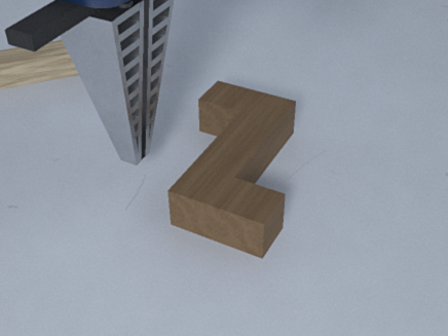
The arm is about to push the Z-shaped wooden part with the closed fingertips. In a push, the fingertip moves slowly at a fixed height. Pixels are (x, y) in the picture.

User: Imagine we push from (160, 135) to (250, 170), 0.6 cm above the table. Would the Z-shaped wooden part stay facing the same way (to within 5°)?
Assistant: Yes

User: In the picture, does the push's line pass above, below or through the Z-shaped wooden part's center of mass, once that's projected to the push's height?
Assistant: Through it

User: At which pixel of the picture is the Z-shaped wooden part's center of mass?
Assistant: (237, 158)

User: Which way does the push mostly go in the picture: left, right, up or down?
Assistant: right
